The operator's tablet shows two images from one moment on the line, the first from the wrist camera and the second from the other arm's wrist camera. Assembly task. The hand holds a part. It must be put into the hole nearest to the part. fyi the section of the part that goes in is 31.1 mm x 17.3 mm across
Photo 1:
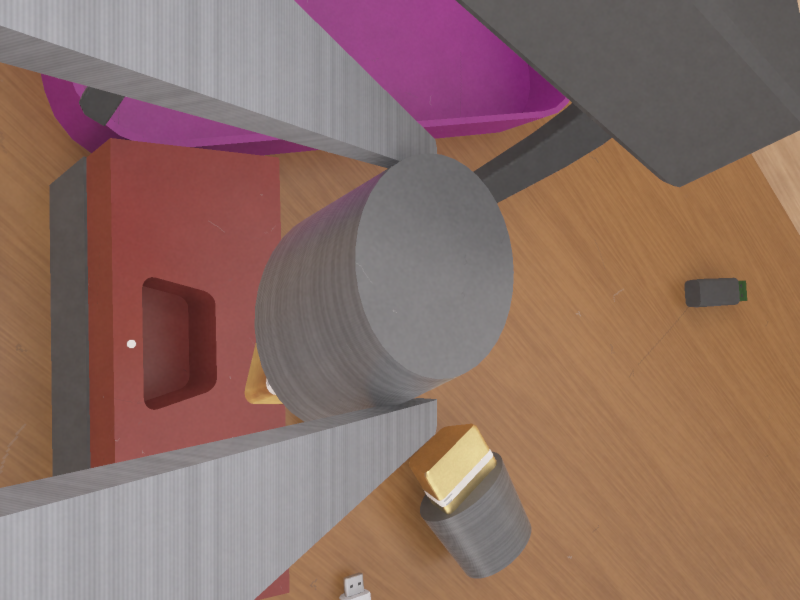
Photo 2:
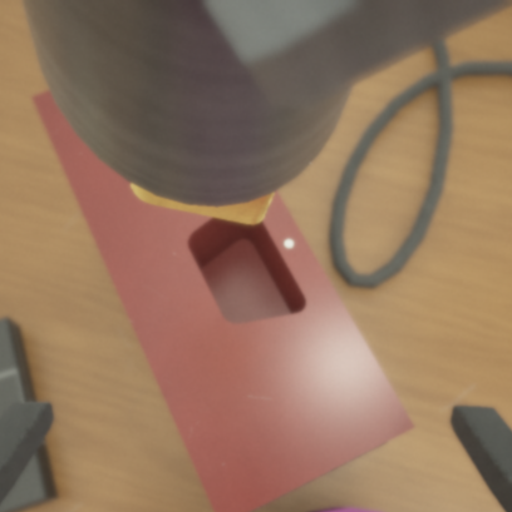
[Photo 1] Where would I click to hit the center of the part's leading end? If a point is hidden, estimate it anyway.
(297, 338)
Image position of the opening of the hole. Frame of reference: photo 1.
(180, 342)
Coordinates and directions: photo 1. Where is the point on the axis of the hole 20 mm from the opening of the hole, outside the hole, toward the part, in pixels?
(210, 341)
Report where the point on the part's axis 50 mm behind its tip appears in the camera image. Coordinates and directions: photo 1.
(428, 267)
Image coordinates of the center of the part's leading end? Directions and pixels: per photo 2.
(191, 121)
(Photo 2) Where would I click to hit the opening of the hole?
(242, 264)
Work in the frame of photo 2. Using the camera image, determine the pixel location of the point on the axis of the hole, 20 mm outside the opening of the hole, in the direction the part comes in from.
(240, 219)
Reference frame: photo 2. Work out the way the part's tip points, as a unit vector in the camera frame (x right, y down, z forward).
[-0.15, 0.15, 0.98]
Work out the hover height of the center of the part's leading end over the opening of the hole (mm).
50.1 mm
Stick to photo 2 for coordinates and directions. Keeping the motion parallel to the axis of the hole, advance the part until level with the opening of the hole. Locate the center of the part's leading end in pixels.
(216, 276)
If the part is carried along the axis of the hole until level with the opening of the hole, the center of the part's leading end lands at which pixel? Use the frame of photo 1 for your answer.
(205, 341)
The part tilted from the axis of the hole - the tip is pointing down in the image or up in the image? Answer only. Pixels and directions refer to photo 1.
down
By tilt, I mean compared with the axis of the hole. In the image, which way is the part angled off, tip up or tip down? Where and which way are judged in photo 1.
Tip down
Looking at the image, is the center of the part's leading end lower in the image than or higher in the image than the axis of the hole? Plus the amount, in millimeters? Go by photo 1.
higher, 0.1 mm
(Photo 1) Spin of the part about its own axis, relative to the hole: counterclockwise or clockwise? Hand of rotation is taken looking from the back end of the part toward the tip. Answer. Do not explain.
clockwise
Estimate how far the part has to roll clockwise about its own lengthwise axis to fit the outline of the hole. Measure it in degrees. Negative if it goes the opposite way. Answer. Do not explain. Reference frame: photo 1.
-19
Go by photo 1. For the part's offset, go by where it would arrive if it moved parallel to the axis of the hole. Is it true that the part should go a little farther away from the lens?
No
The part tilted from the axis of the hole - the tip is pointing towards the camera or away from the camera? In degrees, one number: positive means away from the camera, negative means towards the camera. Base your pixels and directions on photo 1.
+4
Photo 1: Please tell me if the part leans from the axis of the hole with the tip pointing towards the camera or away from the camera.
away
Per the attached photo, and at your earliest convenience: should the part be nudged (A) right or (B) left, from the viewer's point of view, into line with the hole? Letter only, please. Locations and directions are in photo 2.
A
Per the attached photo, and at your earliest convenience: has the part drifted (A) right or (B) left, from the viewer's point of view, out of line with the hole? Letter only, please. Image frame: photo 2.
B
